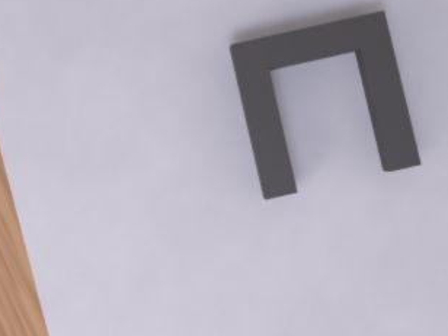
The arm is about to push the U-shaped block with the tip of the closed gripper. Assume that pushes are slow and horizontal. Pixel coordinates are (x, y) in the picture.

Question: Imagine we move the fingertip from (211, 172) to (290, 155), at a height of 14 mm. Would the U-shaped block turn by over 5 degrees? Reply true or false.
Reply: true
